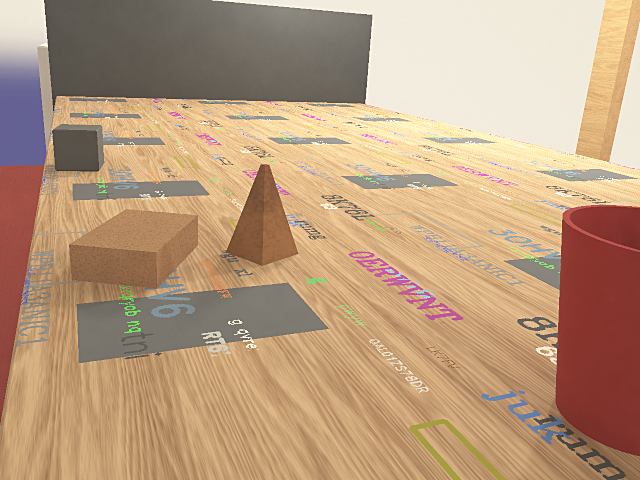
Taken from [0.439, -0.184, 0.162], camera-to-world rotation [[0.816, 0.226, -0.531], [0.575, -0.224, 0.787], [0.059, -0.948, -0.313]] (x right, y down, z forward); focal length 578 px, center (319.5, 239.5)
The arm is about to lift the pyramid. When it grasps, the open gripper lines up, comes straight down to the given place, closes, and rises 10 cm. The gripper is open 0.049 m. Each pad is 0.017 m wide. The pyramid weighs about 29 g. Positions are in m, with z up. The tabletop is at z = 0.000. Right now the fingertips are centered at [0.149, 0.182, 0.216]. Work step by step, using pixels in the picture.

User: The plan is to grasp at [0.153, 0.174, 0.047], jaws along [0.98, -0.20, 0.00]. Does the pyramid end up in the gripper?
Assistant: Open fingertips: [258, 188] and [297, 201]
Their height above the table: 0.047 m
Way in: clear.
The fingers overlap it by 0.018 m from their tips.
Width at the pads: 0.017 m
Once gripped, the pads press on it about 15° from head-on.
Weight: about 29 g
Center of mass: [263, 229], 0.007 m horizontally from the middle of where it's gripped
The pads can hold that.
Answer: Yes
